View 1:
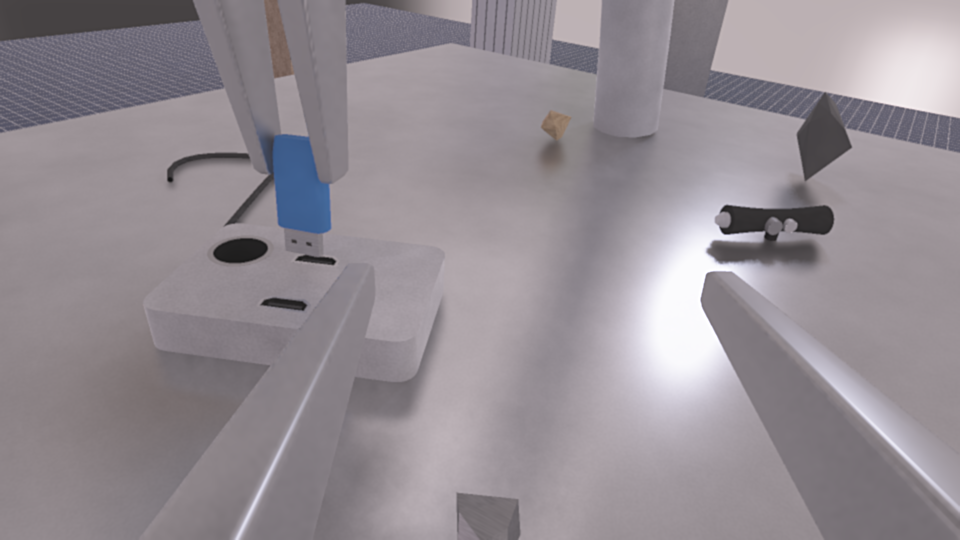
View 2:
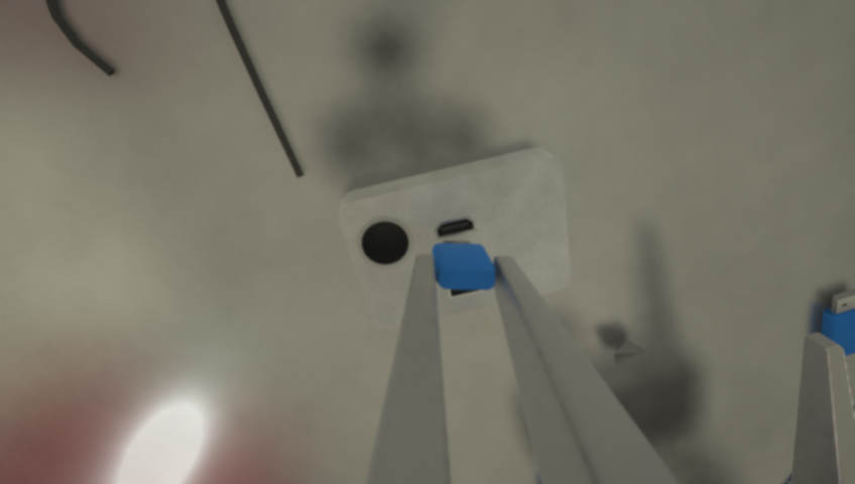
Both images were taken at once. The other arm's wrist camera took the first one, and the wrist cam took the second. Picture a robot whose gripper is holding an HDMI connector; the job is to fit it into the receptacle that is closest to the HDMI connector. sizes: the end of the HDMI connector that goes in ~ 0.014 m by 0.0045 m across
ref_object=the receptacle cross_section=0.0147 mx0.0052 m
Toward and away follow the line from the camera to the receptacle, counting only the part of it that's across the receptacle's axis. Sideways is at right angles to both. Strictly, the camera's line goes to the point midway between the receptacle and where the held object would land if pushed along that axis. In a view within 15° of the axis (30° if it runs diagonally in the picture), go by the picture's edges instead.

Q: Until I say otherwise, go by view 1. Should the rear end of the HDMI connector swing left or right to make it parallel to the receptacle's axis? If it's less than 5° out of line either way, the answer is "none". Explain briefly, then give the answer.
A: Tip at (306, 252)
30 mm back along its center line: (301, 168)
If it were straight, that would be at (298, 172)
The difference has a component of 3.2 px right
At about 3.14 px/mm, that's 3.2 / 3.14 = 1.0 mm
Its rear end leans asin(1.0 / 30) = 2° that way, so its tip points left
Answer: none
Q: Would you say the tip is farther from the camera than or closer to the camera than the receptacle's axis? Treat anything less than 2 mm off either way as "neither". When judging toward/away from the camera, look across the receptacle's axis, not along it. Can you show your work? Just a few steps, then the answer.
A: View 1: tip at (306, 252), receptacle at (316, 259)
View 2: tip at (456, 246), receptacle at (455, 227)
Let g be the gap along the axis, d the offset away from view 1's camera, and s the offset to the right in view 1
s ≈ -3.4 mm
In view 1 it looks 2.9 mm out along the axis: 0.86 g + 0.5 d = 2.9
In view 2 it looks 7.1 mm out along the axis: 0.39 g - 0.89 d - 0.22 s = 7.1
Solving: g = 6.0 mm, d = -4.5 mm
Answer: Closer
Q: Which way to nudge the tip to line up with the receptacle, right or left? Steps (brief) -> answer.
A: Tip at (306, 252), receptacle at (316, 259)
Gap along the axis ≈ 6.0 mm
Pushed straight in, it lands at (307, 266)
Its miss has a component of 9.8 px left
Scale that way ≈ 2.86 px/mm
Offset = 9.8 / 2.86 = 3.4 mm
Answer: Right
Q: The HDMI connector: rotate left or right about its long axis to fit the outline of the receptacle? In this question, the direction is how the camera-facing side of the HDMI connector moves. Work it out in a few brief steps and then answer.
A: Across its tip, its midline runs from (289, 249) to (323, 255)
Matched to the receptacle, that would run from (287, 250) to (325, 254)
So it's rolled about 14° left
Answer: Right
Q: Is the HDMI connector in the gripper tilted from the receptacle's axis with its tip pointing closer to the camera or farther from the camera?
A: Closer
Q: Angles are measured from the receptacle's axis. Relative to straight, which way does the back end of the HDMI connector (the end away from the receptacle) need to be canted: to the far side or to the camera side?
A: Camera side
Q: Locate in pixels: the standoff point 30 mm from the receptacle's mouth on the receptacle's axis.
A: (309, 183)
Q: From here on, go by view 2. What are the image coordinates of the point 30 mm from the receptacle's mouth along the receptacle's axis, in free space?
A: (467, 259)
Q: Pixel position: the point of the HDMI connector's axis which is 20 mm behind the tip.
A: (460, 260)
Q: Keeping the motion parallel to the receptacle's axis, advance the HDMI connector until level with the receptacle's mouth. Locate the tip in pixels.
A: (454, 240)
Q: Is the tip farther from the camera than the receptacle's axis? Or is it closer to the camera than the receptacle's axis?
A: Farther
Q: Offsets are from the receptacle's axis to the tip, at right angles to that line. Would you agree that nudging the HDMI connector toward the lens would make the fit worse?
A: No
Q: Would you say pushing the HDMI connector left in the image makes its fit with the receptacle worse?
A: Yes
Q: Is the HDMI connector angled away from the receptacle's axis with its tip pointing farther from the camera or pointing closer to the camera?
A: Farther
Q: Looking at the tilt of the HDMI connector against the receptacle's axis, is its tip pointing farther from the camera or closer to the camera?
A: Farther
